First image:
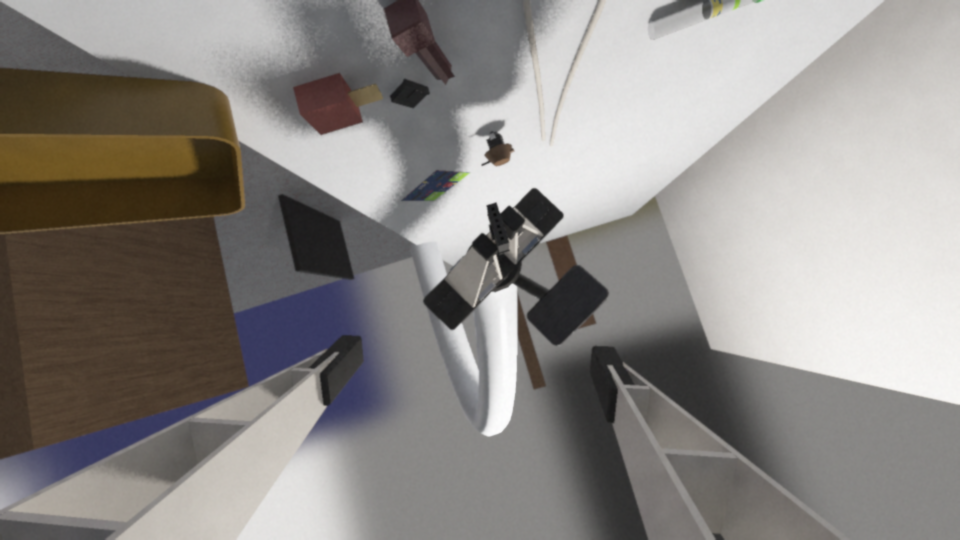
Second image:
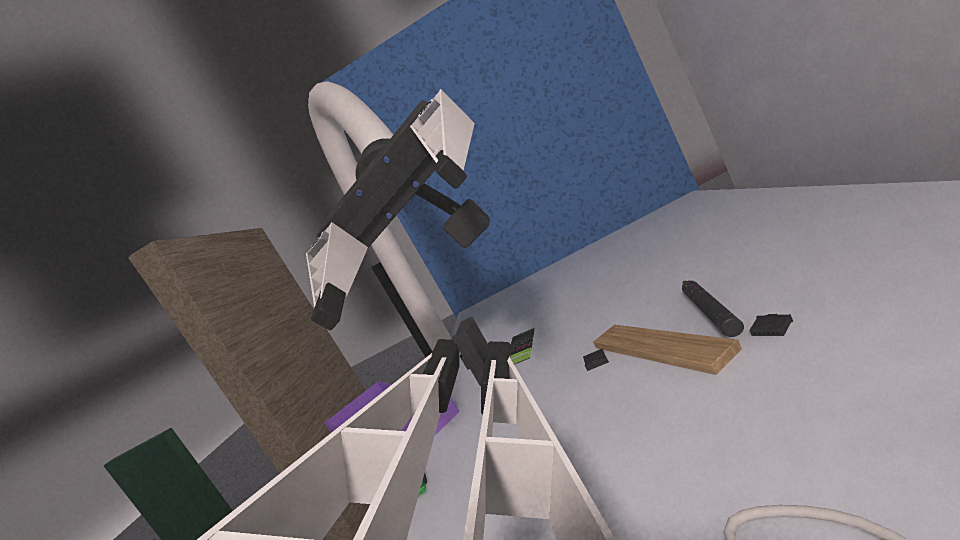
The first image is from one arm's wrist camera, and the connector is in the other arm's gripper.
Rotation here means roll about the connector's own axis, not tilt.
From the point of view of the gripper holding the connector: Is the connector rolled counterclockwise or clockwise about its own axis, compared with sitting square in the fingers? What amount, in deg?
29 deg counterclockwise
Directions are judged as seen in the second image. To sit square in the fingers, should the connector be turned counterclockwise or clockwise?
clockwise
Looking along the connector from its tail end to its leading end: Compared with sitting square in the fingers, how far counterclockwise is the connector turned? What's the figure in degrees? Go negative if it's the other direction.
29
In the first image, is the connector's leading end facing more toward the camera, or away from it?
toward
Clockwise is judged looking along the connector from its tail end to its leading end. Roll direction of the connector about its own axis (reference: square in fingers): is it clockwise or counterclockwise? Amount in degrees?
29 deg counterclockwise
